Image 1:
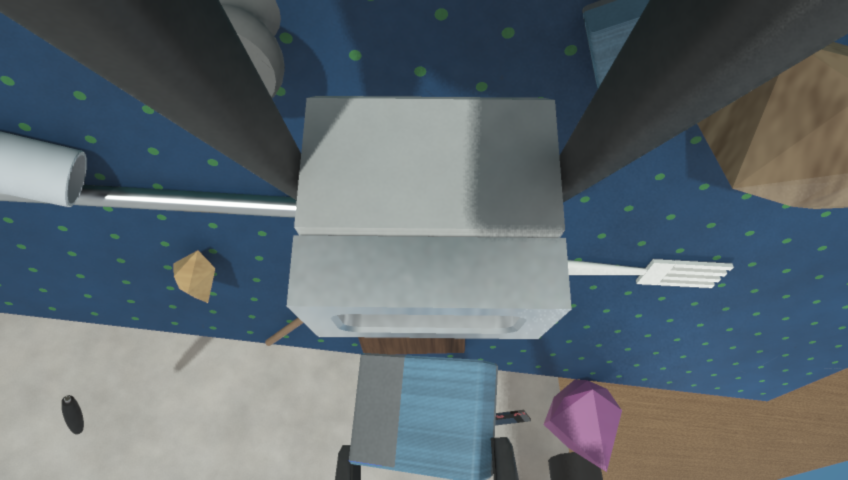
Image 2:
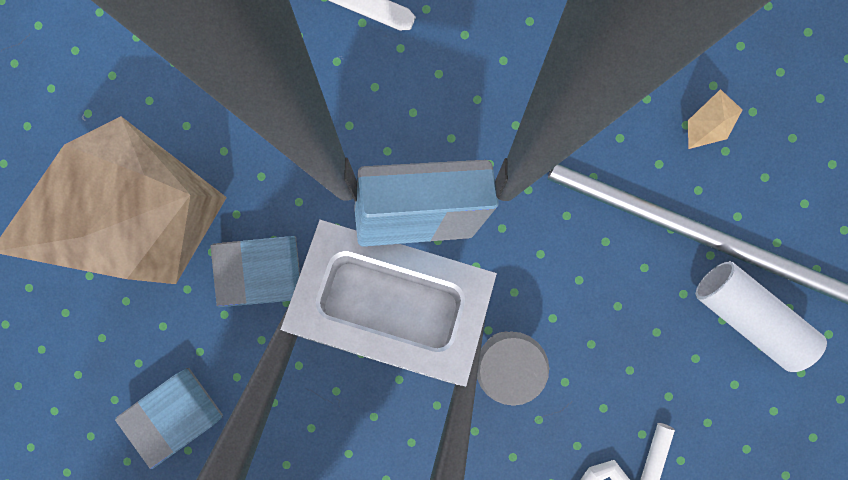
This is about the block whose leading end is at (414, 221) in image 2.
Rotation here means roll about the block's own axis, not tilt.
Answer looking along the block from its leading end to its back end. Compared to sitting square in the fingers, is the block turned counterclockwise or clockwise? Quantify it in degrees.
7° clockwise
